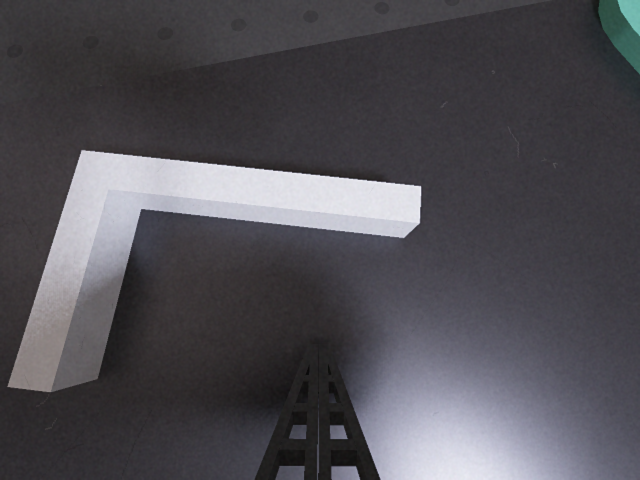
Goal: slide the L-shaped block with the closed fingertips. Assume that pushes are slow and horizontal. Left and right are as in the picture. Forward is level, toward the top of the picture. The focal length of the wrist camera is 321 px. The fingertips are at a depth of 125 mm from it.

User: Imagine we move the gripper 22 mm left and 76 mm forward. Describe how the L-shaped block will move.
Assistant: It slides, and turns counterclockwise by about 20° (seen from above).

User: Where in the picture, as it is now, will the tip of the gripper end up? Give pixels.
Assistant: (270, 169)

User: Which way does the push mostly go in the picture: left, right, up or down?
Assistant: up

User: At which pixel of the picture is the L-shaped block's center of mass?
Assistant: (195, 226)

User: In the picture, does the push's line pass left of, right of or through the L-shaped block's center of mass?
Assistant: Right of it
